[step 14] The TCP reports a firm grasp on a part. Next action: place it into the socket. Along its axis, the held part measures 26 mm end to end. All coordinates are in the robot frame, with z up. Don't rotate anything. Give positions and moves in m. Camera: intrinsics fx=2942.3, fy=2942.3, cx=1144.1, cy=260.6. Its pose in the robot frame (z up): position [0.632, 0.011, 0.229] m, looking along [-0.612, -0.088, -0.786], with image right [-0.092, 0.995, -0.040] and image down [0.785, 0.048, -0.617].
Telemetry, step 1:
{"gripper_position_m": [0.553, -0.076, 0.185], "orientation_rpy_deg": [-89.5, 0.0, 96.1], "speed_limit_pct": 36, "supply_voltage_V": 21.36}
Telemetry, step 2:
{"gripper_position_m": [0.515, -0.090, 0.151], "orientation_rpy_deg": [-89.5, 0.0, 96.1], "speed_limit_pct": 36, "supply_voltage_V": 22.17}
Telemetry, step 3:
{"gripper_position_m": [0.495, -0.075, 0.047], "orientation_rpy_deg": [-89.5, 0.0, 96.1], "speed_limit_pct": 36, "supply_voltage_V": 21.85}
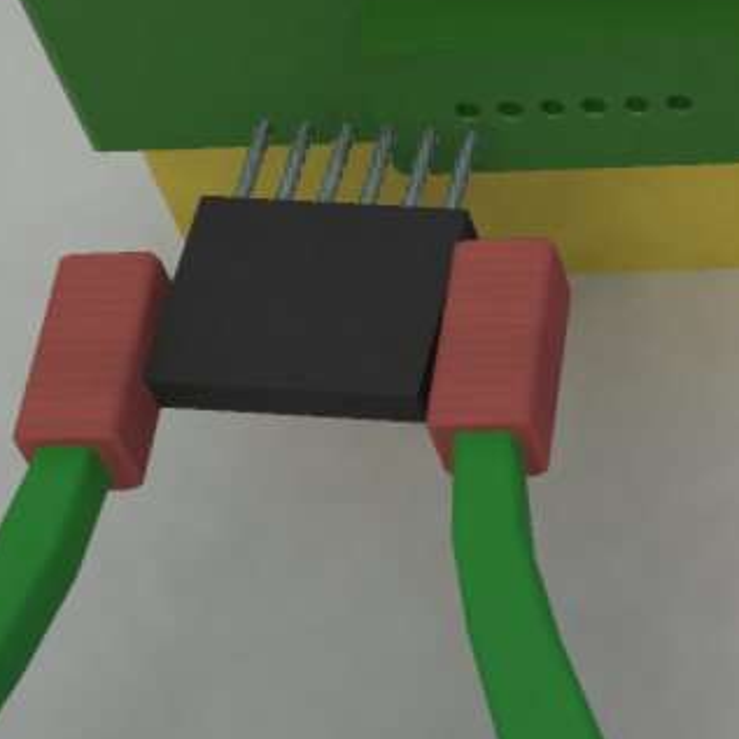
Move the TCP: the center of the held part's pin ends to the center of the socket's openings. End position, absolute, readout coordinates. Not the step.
[0.492, -0.058, 0.047]
